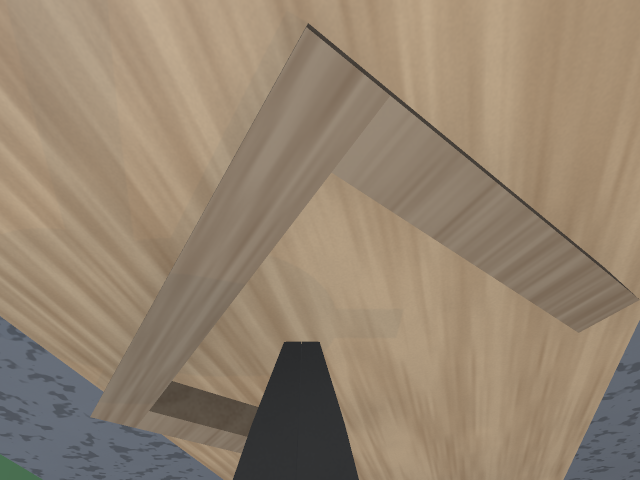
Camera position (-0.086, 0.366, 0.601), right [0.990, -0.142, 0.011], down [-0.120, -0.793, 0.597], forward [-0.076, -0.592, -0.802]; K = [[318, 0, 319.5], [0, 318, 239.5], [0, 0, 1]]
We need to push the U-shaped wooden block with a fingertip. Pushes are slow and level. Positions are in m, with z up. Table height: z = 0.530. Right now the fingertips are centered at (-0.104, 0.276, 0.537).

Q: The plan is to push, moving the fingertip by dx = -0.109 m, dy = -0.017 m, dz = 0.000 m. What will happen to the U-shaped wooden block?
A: It slides, and turns clockwise by about 15° (seen from above).

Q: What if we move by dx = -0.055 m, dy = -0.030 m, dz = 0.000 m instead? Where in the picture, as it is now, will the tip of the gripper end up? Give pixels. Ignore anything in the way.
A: (180, 404)

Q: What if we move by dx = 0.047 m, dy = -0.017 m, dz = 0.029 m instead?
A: (473, 455)
